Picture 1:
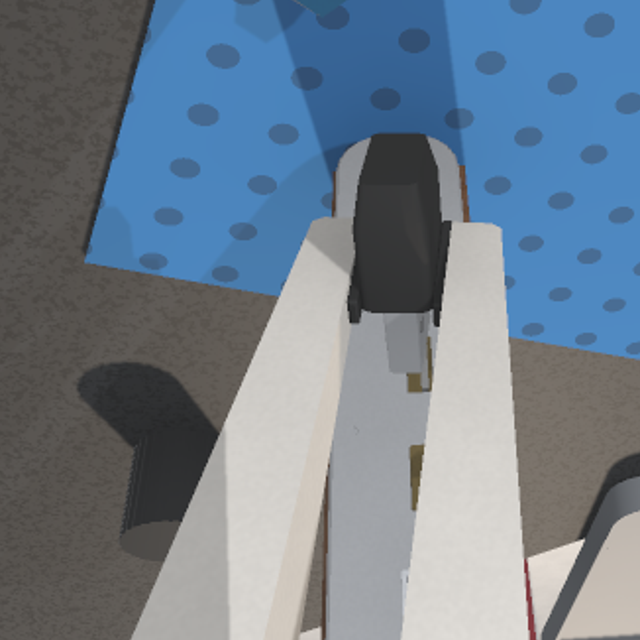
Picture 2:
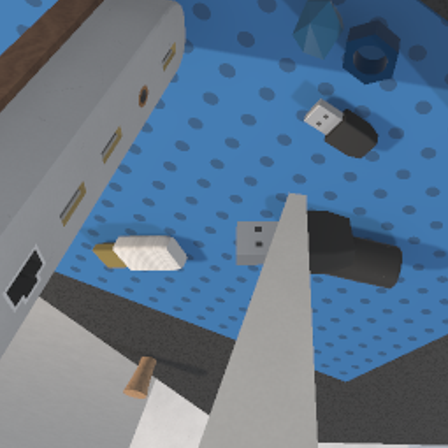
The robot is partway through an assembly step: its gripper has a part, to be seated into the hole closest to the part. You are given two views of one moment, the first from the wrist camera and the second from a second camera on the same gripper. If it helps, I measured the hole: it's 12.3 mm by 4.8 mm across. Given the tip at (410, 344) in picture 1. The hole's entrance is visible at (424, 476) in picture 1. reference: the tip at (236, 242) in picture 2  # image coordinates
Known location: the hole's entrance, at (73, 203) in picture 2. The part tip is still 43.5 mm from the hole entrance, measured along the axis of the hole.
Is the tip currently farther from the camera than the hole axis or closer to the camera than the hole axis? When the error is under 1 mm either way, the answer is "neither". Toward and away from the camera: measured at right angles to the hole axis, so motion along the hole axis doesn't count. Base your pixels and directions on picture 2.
Closer
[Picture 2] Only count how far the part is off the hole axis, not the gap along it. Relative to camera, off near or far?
Near
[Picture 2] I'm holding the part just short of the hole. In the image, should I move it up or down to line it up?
up
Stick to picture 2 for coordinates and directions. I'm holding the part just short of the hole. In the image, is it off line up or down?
down
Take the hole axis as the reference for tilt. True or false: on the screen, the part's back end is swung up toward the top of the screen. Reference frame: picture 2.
True
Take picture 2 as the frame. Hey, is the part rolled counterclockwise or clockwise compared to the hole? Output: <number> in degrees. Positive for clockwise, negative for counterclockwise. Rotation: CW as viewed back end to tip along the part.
8
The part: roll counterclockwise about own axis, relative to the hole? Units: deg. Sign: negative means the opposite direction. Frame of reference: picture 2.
-8
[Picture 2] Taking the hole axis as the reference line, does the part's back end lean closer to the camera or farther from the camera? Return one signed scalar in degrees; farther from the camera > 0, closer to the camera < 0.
7
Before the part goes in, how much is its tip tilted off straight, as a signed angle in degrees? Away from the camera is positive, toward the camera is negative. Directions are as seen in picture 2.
-7°
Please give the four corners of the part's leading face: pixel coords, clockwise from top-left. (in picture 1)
(400, 316), (430, 316), (422, 374), (389, 373)
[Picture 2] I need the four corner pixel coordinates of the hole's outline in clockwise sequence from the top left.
(83, 180), (86, 192), (64, 227), (59, 216)
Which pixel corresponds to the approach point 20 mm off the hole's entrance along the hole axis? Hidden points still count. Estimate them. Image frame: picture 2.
(150, 219)
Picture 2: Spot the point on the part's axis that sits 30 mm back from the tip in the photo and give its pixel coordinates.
(347, 241)
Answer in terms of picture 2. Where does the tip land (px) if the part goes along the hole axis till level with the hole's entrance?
(69, 207)
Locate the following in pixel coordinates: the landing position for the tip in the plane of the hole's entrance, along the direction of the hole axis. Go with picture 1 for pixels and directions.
(419, 487)
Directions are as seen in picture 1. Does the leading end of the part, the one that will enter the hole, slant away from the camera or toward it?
toward
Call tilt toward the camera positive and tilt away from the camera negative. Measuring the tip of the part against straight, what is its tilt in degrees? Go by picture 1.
+15°
